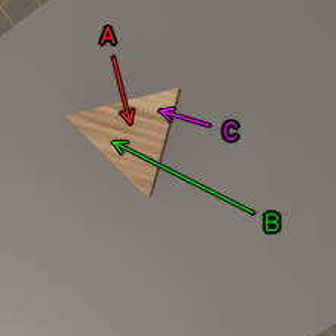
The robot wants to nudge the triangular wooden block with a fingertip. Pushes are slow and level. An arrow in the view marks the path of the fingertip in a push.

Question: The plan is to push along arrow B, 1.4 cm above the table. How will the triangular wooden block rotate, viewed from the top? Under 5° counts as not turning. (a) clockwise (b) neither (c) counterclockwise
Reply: a
